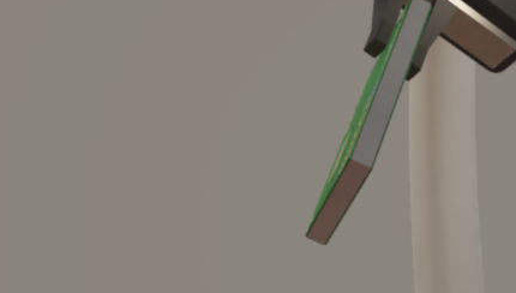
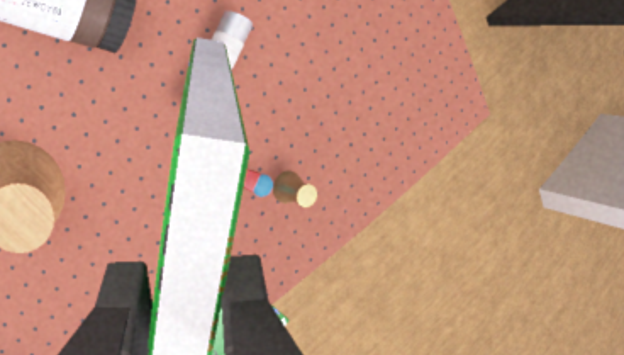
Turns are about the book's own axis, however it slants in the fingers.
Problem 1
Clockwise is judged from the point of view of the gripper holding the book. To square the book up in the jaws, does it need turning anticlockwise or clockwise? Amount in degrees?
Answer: Anticlockwise, 13°
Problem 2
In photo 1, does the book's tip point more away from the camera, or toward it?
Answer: Toward
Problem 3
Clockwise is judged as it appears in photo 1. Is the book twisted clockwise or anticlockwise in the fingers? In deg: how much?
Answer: Anticlockwise, 13°
